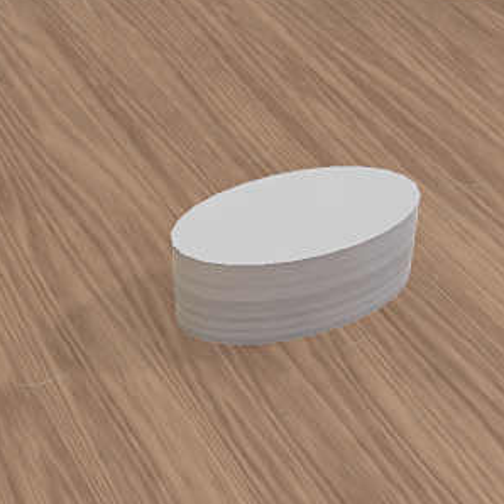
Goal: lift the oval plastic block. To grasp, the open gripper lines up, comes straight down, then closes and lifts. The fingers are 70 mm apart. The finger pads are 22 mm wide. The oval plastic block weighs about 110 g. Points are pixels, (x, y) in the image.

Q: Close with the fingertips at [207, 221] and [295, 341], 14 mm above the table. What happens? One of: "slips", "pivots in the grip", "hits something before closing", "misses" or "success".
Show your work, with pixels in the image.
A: Way in: clear.
The fingers overlap it by 22 mm from their tips.
Width at the pads: 44 mm
Once gripped, the pads press on it head-on.
Weight: about 110 g
Center of mass: [298, 253], 19 mm horizontally from the middle of where it's gripped
The pads can hold that.
Answer: success
